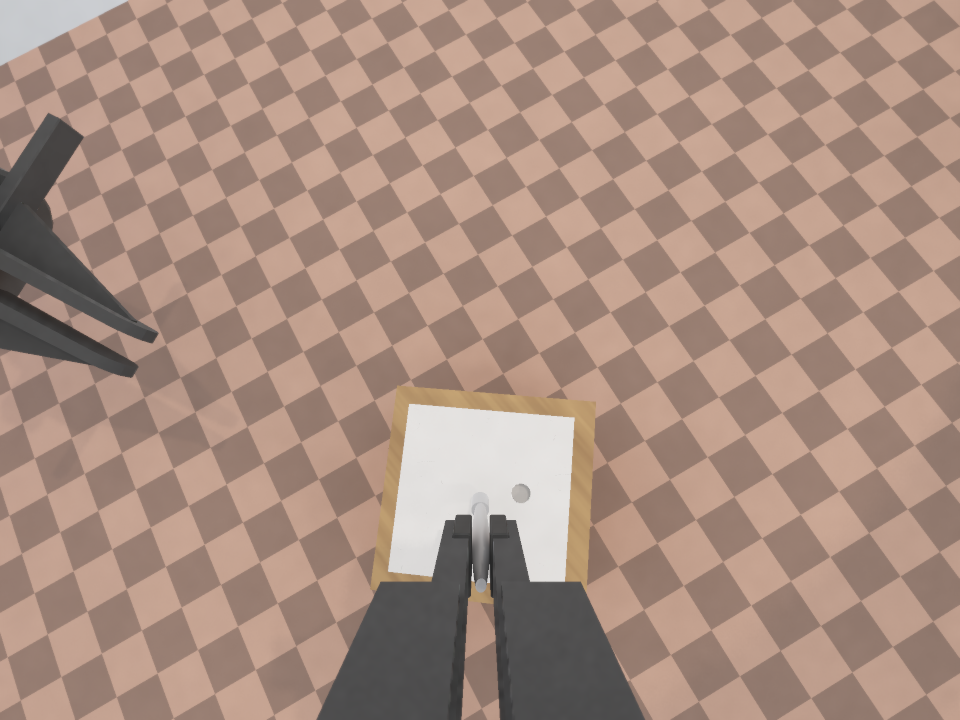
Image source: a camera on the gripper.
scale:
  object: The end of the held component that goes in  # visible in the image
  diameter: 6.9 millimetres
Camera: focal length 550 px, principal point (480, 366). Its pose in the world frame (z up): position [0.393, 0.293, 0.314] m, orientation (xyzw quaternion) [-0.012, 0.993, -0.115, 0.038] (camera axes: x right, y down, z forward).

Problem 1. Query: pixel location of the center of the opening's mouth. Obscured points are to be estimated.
(520, 493)
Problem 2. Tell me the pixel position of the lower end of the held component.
(480, 499)
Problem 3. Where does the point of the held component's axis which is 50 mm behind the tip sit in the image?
(480, 574)
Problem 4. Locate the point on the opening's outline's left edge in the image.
(511, 493)
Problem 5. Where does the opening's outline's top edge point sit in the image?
(520, 483)
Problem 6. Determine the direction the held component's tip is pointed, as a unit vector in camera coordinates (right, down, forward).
[-0.01, -0.24, 0.97]
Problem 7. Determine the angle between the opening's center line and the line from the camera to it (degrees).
0°
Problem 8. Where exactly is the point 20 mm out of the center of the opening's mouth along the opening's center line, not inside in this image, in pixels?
(520, 492)
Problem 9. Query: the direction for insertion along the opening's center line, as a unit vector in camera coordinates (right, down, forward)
[0.07, 0.23, 0.97]
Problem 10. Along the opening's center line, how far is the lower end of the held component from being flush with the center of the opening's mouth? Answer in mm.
Unclear from nearly end-on: about 0 to 11 mm. A look from the side would help.
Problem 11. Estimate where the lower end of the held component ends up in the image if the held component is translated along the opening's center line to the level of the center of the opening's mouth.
(481, 499)
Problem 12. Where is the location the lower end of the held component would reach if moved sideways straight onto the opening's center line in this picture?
(520, 493)
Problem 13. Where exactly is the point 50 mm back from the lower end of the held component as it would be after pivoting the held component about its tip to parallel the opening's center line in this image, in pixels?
(468, 500)
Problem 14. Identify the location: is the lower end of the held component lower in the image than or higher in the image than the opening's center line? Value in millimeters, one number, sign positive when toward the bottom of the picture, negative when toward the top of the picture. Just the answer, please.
2.4
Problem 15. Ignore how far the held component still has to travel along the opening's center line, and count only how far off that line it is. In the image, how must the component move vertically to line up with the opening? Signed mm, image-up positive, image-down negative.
+2.4 mm
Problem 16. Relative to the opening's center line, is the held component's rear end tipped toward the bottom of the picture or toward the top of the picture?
down
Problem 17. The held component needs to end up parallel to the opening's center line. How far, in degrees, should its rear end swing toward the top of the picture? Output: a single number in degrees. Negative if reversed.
27
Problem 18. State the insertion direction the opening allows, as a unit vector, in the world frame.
[0.00, 0.00, -1.00]
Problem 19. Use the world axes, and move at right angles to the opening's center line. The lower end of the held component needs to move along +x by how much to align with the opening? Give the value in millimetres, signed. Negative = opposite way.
-16.4
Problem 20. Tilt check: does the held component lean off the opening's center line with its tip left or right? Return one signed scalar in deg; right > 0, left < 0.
-4
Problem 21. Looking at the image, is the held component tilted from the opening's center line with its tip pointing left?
yes
